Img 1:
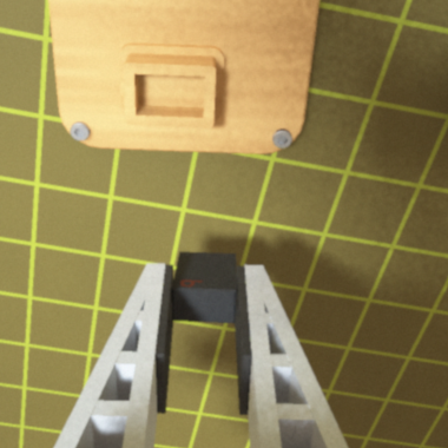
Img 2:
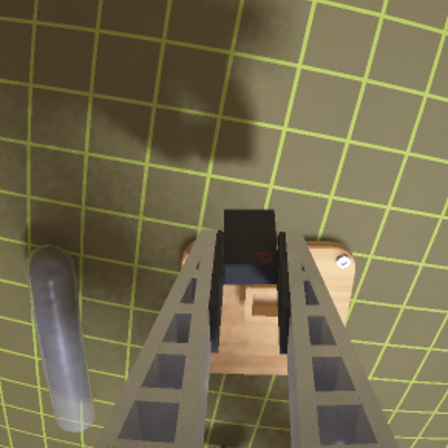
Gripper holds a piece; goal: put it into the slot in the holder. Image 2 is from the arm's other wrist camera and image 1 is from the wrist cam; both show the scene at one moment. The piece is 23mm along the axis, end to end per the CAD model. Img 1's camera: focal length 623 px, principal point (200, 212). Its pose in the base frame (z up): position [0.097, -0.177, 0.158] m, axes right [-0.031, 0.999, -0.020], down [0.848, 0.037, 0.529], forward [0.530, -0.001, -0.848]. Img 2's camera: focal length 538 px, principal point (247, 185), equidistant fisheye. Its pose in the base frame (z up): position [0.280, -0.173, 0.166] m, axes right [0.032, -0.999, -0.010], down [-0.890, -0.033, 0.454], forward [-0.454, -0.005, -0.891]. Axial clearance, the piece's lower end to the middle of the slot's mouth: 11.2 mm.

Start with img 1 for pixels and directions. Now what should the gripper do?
Swing the piece's tail end 3° right and 13° to the far side, pivoting on its tip. Move the piece 12.7 mm left and 42.6 mm to the near side. Then slide it straight in.
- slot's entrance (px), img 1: (169, 96)
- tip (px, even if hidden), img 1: (207, 267)
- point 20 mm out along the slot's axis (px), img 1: (163, 130)
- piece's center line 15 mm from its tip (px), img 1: (205, 291)
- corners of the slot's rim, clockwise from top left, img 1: (134, 73), (204, 76), (203, 117), (135, 115)
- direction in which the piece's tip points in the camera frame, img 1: [0.05, -0.32, 0.95]
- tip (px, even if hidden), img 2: (249, 218)
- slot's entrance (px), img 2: (275, 305)
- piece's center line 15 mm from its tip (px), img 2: (250, 255)
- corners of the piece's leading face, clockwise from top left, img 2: (226, 209), (272, 209), (271, 227), (226, 227)
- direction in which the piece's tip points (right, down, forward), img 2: [-0.02, -0.65, 0.76]
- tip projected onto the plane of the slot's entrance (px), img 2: (249, 201)
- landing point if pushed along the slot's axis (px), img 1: (207, 242)

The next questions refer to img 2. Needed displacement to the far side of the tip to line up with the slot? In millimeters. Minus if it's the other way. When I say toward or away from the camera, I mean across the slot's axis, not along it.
43.7
